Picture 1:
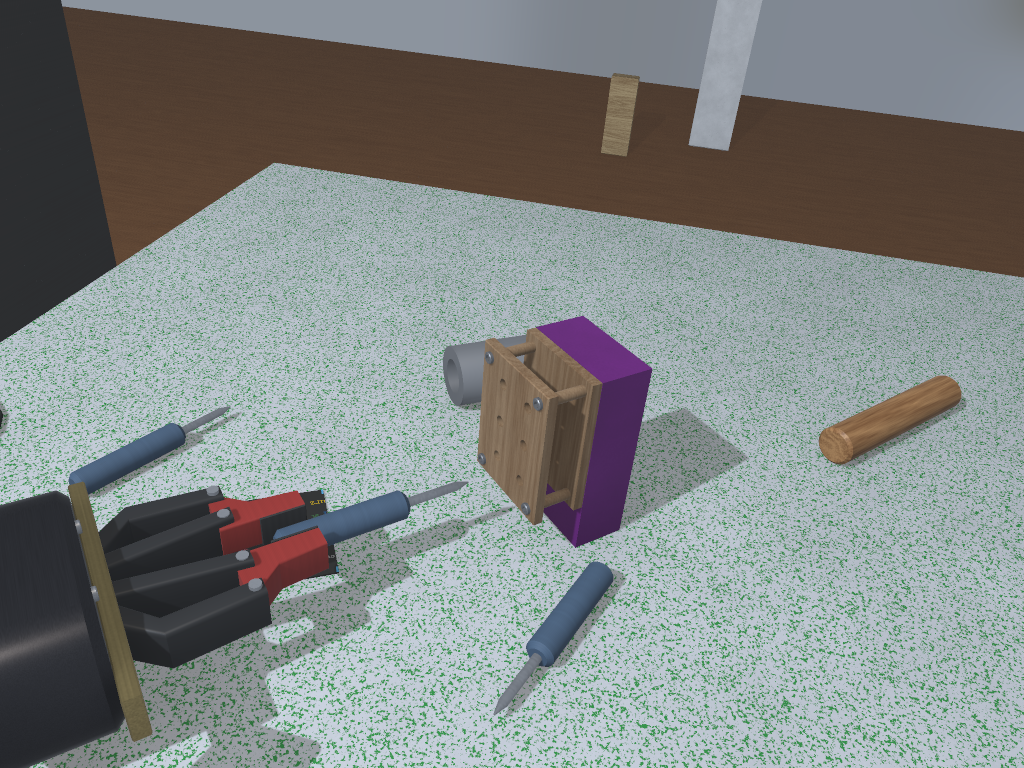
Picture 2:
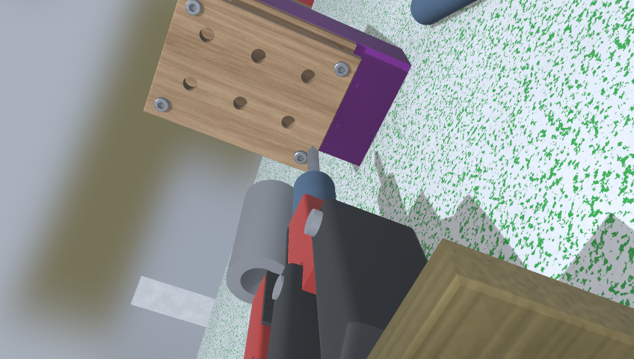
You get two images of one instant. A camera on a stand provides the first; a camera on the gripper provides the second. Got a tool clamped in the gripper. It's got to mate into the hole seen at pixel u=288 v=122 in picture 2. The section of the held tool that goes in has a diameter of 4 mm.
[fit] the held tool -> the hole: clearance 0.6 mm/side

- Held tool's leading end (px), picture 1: [468, 482]
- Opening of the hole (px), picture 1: [497, 455]
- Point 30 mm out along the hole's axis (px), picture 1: [435, 475]
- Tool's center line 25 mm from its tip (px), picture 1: [416, 499]
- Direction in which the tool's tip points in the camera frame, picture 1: [0.84, -0.24, 0.49]
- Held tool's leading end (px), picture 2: [312, 146]
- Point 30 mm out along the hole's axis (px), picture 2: [286, 157]
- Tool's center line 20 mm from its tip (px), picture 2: [313, 171]
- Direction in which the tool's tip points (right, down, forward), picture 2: [-0.02, -0.45, 0.89]
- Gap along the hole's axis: 14.1 mm
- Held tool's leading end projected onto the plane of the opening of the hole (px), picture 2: [312, 130]
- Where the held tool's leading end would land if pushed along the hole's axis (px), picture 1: [496, 472]
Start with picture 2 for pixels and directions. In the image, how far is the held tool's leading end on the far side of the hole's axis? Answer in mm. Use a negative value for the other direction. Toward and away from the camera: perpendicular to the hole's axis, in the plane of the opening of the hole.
3.3
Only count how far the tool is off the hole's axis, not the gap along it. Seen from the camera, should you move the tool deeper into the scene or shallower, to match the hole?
Shallower
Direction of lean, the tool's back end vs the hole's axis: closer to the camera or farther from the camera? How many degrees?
1° closer
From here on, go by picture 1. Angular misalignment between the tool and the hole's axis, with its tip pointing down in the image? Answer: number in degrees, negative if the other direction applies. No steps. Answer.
0
